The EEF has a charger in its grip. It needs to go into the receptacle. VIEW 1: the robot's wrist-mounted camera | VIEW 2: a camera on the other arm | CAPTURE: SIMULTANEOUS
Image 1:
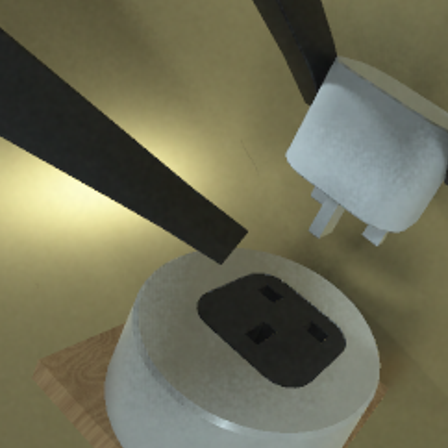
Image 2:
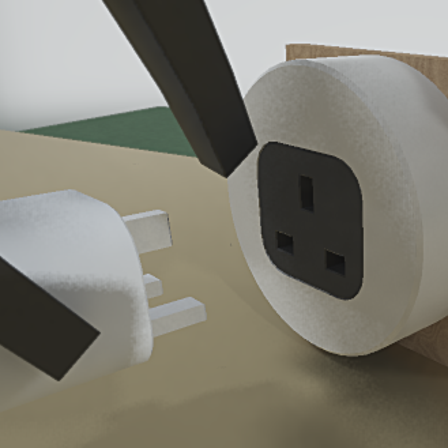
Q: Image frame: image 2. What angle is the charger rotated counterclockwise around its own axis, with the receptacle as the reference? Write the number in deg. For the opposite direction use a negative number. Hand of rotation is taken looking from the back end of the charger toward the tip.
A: +3
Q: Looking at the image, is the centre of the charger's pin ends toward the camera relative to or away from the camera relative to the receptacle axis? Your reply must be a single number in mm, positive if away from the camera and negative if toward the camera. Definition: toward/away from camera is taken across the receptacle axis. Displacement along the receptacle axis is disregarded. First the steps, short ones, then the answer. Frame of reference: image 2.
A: Image 2: tip at (171, 257), receptacle at (307, 220)
Image 1: tip at (331, 226), receptacle at (276, 322)
Let g be the gap along the axis, d the offset away from image 2's camera, and s the offset downward in image 2
s ≈ 0.2 mm
In image 2 it looks 33.0 mm out along the axis: 0.81 g + 0.59 d = 33.0
In image 1 it looks 1.5 mm across the axis (right is positive): 1.0 d - 0.01 s = 1.5
Solving: g = 39.6 mm, d = 1.5 mm
Answer: +1.5
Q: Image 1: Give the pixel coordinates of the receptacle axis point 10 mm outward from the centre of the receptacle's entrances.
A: (288, 299)
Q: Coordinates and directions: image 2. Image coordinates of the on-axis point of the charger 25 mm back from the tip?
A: (61, 286)
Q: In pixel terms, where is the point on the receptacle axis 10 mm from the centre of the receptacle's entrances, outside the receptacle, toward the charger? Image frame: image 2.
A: (277, 228)
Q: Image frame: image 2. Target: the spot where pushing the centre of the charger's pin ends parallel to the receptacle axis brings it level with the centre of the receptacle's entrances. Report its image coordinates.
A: (304, 221)
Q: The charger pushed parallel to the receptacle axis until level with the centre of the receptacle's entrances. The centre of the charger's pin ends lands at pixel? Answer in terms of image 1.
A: (280, 324)
